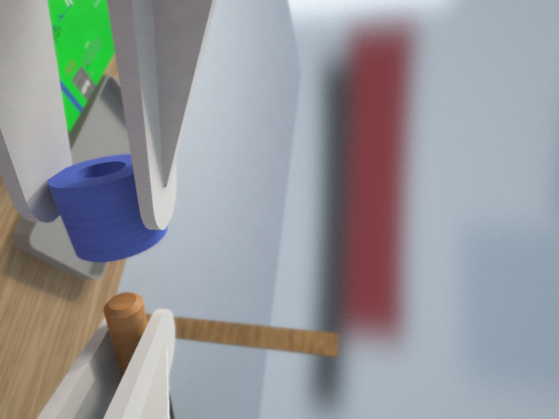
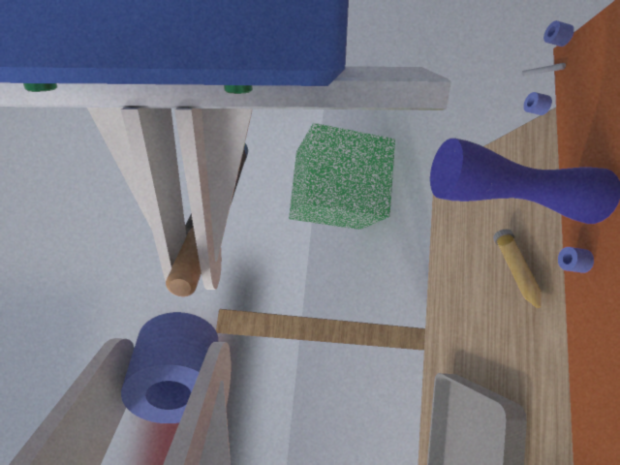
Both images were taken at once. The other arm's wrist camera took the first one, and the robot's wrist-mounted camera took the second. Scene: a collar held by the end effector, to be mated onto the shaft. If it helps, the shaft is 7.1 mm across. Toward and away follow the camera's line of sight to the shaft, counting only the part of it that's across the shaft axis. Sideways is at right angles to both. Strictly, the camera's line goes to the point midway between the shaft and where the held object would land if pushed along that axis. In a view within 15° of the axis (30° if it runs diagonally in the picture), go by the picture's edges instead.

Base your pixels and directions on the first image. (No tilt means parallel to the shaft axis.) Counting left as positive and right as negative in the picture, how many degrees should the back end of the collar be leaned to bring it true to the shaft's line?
-5°
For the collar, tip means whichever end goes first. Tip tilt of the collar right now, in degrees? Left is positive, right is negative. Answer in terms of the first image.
-5°
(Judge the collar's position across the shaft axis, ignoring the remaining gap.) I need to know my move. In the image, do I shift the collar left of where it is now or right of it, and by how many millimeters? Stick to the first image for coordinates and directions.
Left of it, 3 mm
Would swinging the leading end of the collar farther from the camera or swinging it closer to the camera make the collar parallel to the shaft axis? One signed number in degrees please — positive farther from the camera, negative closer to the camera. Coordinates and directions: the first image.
4
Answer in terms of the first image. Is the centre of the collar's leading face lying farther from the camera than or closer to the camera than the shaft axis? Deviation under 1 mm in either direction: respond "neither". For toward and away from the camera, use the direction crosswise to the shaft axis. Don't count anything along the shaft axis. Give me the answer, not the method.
farther
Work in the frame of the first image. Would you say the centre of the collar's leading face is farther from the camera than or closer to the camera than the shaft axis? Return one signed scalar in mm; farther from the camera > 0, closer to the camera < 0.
7
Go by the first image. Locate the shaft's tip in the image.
(122, 300)
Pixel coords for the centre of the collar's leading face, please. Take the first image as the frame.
(123, 238)
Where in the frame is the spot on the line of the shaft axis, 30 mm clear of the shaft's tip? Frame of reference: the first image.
(86, 149)
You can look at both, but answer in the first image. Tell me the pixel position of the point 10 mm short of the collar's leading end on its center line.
(108, 191)
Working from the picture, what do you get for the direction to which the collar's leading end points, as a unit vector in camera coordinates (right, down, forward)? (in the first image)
[0.09, 0.89, 0.44]
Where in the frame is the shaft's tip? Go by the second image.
(179, 287)
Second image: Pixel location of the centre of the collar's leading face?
(179, 340)
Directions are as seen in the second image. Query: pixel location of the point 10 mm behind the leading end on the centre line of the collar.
(172, 377)
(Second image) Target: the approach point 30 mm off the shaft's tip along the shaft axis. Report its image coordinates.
(135, 396)
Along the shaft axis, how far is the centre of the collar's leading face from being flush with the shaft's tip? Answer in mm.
9 mm
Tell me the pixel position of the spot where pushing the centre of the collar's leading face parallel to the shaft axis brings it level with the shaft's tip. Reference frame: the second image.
(188, 312)
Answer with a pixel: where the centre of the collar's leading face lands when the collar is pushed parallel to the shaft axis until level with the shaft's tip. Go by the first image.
(131, 276)
